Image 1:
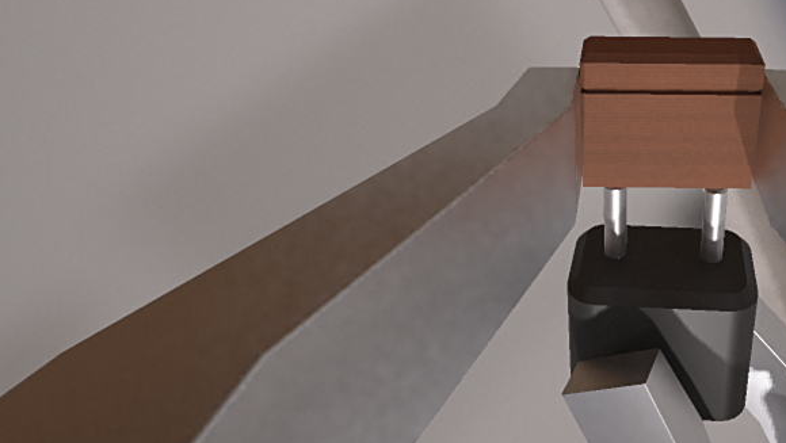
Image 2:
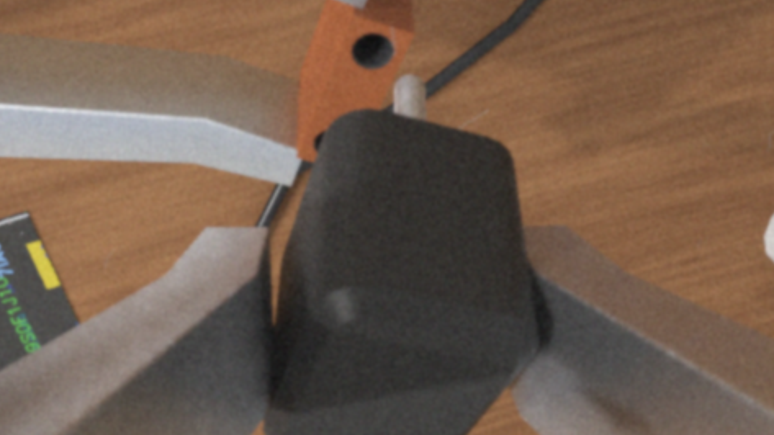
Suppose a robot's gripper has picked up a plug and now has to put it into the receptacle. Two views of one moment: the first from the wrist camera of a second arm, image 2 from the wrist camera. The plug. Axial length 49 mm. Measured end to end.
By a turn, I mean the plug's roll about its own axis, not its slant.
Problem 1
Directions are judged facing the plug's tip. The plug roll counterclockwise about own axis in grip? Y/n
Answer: Yes
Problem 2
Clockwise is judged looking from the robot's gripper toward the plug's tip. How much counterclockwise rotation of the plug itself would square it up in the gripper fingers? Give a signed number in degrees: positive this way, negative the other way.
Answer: 16
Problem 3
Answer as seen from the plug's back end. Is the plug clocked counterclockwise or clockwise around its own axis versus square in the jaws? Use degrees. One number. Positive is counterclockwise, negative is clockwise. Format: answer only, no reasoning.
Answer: -16
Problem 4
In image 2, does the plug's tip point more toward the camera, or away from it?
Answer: Away
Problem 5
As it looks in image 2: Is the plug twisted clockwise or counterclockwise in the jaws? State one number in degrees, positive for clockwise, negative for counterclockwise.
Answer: 16
